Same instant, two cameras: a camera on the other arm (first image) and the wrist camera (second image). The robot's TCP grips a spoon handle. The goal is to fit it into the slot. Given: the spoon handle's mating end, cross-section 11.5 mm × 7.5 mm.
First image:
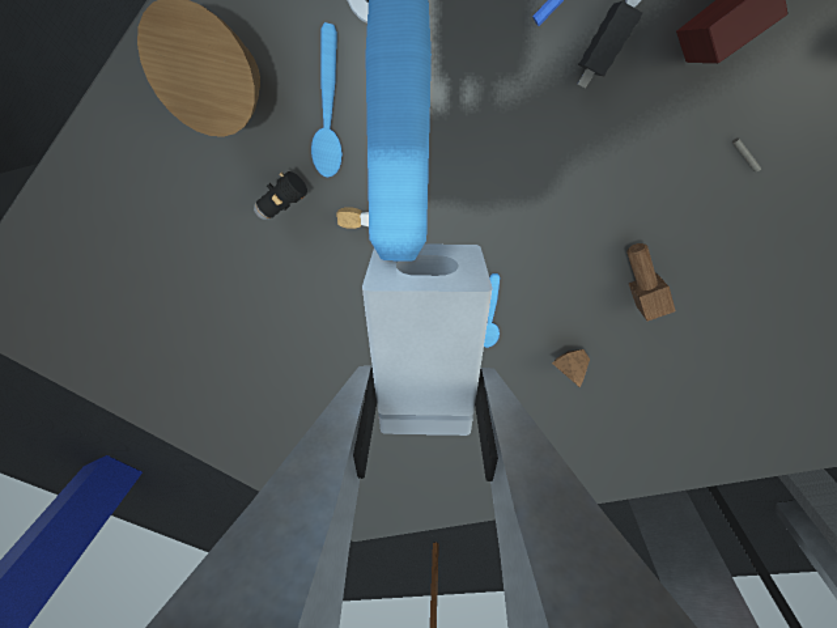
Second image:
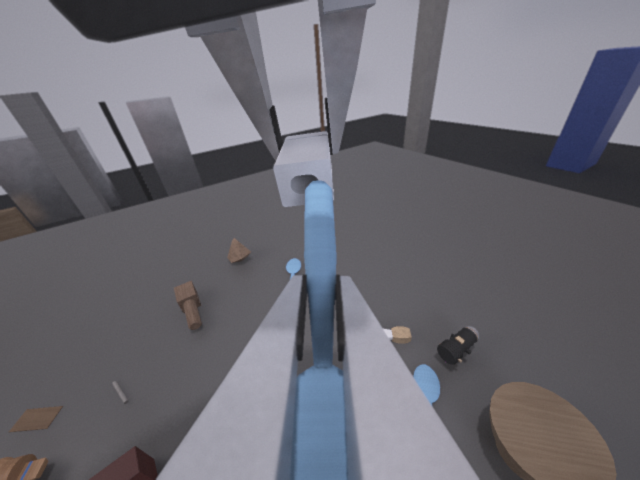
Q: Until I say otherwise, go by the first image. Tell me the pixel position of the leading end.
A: [397, 259]
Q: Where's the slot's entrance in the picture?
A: [427, 265]
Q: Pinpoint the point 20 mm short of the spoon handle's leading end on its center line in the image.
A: [398, 151]
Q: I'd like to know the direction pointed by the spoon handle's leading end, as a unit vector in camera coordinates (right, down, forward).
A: [-0.02, 0.96, 0.27]
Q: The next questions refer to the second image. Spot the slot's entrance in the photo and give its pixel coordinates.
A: [304, 184]
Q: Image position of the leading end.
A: [318, 184]
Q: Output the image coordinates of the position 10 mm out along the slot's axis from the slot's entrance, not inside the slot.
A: [303, 194]
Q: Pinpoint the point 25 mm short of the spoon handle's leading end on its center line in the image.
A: [319, 232]
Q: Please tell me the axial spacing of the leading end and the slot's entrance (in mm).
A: 1.0
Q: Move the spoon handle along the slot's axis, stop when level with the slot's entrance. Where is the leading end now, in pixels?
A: [318, 183]
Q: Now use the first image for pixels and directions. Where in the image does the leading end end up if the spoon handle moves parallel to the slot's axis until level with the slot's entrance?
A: [398, 263]
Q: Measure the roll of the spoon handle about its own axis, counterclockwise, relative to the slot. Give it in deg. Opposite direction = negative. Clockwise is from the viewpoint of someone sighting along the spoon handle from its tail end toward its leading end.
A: -7.7
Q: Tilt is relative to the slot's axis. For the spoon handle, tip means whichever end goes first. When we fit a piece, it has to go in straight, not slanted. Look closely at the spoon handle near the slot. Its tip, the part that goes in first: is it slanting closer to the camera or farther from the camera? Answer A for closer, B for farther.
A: A
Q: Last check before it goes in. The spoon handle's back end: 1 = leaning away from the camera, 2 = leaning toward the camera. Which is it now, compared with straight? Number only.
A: 1
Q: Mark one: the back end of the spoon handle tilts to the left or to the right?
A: right
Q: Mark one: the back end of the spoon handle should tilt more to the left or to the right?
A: left
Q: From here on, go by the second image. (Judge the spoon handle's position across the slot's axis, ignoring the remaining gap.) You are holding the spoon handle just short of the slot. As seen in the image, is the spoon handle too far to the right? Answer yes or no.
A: Yes
